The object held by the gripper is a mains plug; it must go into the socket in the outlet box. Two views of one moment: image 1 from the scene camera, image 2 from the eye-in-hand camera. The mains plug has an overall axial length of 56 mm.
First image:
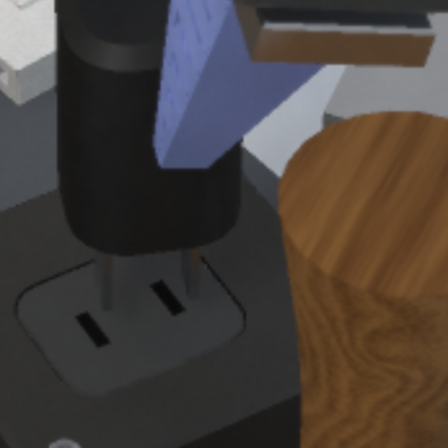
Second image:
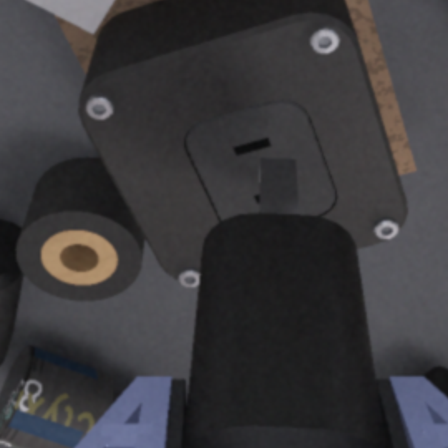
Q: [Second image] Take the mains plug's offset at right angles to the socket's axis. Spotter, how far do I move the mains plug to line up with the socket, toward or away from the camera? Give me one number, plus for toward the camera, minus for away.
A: -1.8 mm

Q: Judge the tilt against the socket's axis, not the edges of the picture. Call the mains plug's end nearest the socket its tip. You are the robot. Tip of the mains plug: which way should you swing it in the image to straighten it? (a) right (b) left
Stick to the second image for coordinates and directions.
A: b

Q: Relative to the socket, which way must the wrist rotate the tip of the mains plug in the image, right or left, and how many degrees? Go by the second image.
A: Left, 3 degrees

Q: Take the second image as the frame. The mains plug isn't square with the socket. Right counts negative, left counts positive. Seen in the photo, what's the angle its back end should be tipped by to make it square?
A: -3°

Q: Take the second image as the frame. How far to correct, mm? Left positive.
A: 2.4 mm

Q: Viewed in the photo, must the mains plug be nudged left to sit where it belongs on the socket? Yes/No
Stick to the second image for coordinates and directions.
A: Yes

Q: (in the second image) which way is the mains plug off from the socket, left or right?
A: right

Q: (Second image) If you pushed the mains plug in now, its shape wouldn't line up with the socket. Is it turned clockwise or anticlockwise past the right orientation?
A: It's turned clockwise past it.

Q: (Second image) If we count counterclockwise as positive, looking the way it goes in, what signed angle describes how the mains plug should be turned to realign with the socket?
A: 19°

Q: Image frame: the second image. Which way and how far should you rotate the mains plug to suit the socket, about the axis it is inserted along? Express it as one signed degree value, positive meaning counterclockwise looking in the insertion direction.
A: +19°
